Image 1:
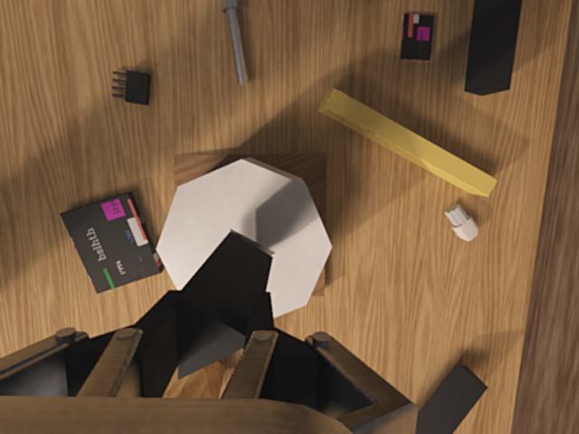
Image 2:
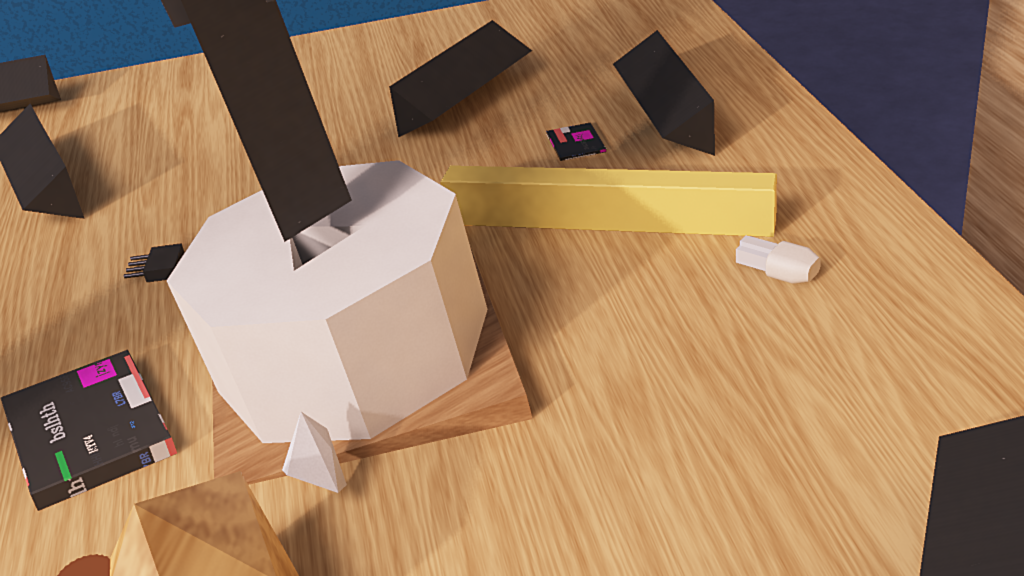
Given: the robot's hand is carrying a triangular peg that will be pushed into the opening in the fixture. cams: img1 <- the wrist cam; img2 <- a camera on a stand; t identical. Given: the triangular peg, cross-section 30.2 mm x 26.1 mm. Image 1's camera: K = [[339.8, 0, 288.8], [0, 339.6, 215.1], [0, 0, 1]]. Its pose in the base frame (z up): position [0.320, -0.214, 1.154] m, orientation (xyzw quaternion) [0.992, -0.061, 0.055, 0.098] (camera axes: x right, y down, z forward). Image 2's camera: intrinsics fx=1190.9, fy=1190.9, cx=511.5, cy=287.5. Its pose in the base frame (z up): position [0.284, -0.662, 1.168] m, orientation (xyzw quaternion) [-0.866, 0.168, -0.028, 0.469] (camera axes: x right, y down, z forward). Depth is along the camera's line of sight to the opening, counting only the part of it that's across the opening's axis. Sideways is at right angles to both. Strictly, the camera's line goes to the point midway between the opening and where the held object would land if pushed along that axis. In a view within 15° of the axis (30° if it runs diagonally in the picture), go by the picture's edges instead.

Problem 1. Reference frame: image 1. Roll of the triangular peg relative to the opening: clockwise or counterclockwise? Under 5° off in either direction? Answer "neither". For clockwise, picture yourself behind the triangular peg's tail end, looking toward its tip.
neither
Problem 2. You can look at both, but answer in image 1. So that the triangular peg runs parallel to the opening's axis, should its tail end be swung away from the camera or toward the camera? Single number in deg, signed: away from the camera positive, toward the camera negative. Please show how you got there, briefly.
If it were straight, the triangular peg would be seen about 19° from end-on
It's seen about 19° from end-on
Its tail end leans 19 - 19 = 0°
=> 0
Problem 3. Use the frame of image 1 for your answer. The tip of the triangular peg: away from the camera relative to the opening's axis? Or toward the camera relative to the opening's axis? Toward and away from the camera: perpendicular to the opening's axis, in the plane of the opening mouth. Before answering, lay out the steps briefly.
Image 1: tip at (244, 256), opening at (246, 253)
Image 2: tip at (306, 214), opening at (315, 240)
Let g be the gap along the axis, d the offset away from image 1's camera, and s the offset to the right in image 1
s ≈ -0.5 mm
In image 1 it looks 2.0 mm out along the axis: 0.31 g + 0.95 d = 2.0
In image 2 it looks 10.1 mm out along the axis: 0.87 g - 0.45 d - 0.22 s = 10.1
Solving: g = 10.8 mm, d = -1.4 mm
=> Toward
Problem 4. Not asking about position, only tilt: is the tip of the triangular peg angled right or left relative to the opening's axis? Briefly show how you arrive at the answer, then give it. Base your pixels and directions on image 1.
Tip at (244, 256)
50 mm back along its center line: (228, 288)
If it were straight, that would be at (232, 289)
The difference has a component of 4.0 px left
At about 2.19 px/mm, that's 4.0 / 2.19 = 1.8 mm
Its tail end leans asin(1.8 / 50) = 2° that way, so its tip points right
=> Right
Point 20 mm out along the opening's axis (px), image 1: (242, 263)
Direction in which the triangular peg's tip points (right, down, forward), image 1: [0.01, -0.18, 0.98]
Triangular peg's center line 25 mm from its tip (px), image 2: (282, 156)
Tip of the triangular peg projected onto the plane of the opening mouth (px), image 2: (315, 238)
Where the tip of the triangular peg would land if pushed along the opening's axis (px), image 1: (246, 251)
